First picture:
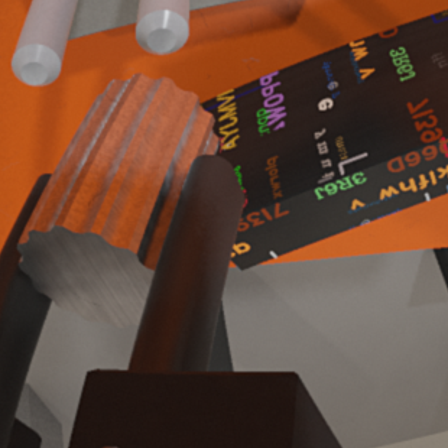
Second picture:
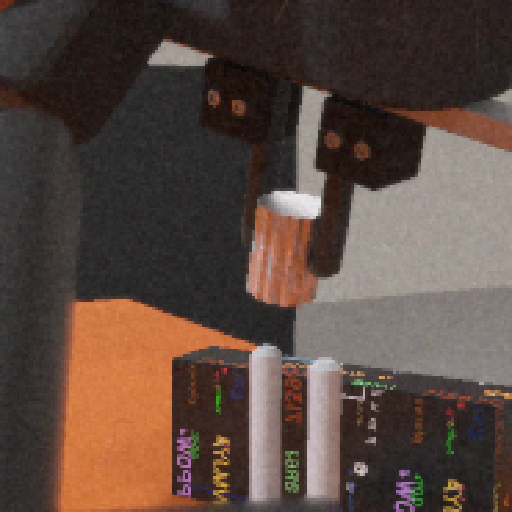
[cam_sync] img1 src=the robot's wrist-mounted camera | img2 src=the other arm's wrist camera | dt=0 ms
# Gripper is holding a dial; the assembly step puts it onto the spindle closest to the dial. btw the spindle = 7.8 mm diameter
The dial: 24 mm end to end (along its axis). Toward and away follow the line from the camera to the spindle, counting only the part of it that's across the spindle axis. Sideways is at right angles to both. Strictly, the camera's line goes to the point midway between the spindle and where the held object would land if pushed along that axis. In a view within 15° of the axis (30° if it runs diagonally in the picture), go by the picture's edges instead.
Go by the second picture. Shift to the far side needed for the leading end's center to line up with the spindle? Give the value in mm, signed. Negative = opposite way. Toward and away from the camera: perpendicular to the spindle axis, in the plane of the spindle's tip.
-1.3
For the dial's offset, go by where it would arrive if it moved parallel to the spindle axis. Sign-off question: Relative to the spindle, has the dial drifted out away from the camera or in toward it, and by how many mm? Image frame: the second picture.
Out away from the camera, 1.3 mm
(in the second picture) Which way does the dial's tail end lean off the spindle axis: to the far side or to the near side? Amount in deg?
17 degrees to the near side
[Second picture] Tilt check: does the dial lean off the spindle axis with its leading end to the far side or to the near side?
Far side
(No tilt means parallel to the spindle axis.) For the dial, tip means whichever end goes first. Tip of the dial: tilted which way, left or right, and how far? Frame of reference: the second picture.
7° to the left
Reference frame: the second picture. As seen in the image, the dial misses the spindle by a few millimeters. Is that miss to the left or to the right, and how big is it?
To the right, 3.5 mm
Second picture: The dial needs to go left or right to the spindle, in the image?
Left
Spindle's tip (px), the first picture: (161, 40)
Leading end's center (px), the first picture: (154, 130)
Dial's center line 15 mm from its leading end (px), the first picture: (115, 219)
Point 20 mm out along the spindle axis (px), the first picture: (158, 143)
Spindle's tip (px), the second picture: (266, 346)
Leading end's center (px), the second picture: (281, 291)
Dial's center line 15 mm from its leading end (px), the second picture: (289, 236)
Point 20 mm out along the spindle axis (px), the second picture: (267, 268)
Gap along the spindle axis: 14.0 mm
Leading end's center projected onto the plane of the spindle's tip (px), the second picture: (280, 345)
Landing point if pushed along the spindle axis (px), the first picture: (156, 61)
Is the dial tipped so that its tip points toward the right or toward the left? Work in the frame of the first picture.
Its tip points toward the right.
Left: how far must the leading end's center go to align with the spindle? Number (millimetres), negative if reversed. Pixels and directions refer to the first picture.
-0.5
